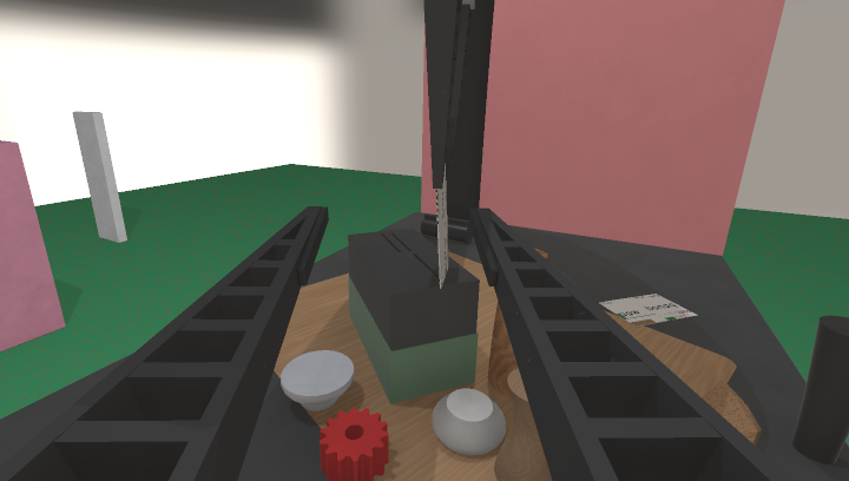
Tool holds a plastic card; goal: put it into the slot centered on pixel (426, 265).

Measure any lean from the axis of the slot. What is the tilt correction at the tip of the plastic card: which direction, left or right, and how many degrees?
Left, 3.9°
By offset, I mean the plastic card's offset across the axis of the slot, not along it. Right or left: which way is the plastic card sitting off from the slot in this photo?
right
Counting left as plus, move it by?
14.6 mm
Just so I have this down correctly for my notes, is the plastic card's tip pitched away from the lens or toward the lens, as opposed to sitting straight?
Toward
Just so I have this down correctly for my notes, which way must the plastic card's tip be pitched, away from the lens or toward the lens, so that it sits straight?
Away
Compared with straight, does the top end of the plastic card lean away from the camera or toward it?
away
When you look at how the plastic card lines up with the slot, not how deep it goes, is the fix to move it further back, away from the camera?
Yes
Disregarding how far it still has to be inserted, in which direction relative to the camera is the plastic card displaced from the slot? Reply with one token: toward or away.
toward
